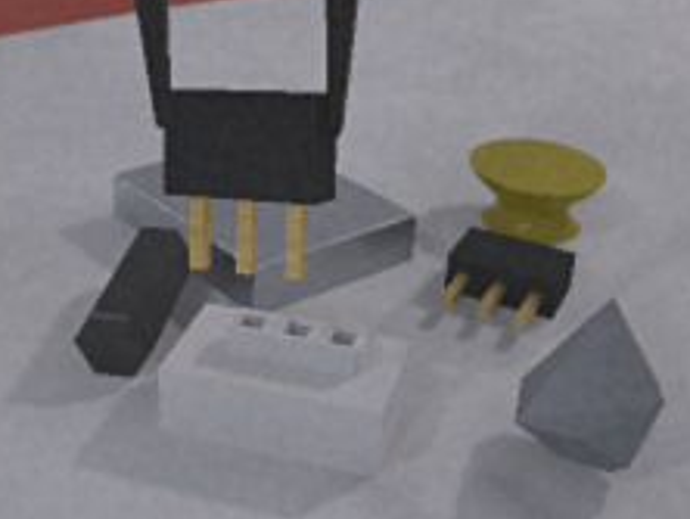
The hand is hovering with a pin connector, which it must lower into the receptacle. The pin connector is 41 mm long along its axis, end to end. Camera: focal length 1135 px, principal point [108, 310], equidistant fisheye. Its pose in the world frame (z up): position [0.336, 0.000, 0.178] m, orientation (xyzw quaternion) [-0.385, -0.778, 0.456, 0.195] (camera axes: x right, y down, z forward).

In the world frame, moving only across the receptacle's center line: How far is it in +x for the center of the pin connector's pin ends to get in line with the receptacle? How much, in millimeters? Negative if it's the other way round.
-23.6
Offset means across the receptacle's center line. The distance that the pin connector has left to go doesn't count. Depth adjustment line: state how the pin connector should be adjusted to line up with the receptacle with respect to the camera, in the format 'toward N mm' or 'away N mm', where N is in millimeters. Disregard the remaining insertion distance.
away 20.0 mm
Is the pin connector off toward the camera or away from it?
toward
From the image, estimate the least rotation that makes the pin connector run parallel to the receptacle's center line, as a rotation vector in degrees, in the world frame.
[-9, 16, 0]
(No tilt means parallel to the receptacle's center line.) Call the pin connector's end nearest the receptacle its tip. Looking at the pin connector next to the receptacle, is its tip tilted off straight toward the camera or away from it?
Its tip is tilted off toward the camera.
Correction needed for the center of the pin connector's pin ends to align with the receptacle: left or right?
right
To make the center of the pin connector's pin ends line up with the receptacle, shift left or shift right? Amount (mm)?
12.5 mm right
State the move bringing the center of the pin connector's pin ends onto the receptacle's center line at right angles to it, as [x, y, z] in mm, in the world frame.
[-23.6, 0.5, 0.0]
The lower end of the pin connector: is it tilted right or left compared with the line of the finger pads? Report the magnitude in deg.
0.8° right
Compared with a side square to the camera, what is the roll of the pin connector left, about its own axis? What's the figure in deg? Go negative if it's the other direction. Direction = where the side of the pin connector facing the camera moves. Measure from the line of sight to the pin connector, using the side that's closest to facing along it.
+24.4
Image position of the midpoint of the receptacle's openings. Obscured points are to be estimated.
[297, 328]
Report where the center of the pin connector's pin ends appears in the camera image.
[246, 272]
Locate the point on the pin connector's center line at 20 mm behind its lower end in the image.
[248, 185]
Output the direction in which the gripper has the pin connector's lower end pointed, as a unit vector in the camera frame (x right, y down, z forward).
[0.00, 0.98, 0.21]
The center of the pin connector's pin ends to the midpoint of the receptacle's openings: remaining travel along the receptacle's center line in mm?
26.5 mm
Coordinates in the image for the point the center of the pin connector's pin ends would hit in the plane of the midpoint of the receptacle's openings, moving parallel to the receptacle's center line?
[245, 369]
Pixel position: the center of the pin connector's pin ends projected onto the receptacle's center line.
[300, 234]
